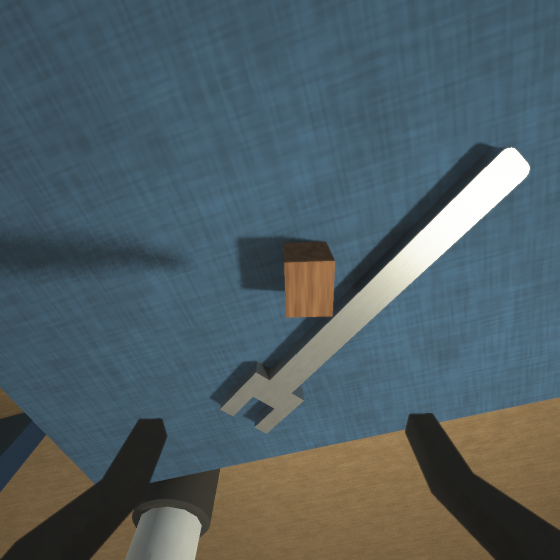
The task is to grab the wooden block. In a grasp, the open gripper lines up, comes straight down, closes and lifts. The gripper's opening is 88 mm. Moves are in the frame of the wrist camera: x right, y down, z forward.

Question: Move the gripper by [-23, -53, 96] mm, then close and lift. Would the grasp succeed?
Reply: No

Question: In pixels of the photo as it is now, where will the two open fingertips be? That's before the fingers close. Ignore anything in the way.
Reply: [187, 281] and [313, 278]

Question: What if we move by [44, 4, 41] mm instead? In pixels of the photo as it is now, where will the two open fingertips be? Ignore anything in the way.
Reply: [283, 395] and [458, 391]
